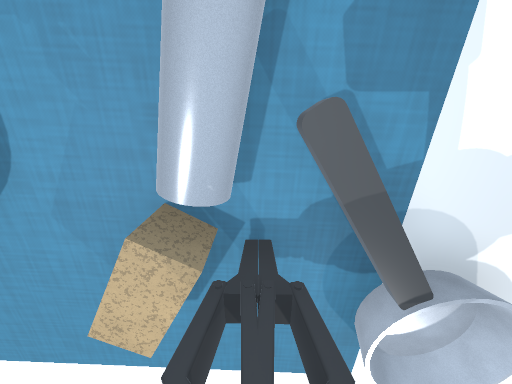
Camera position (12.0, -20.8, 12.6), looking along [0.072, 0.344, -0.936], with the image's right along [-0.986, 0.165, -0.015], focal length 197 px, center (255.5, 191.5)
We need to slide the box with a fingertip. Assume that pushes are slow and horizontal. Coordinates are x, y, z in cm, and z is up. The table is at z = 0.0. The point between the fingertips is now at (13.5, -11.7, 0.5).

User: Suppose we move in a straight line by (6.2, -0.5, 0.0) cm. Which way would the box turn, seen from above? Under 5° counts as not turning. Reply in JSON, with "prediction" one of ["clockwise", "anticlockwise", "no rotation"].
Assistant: {"prediction": "anticlockwise"}
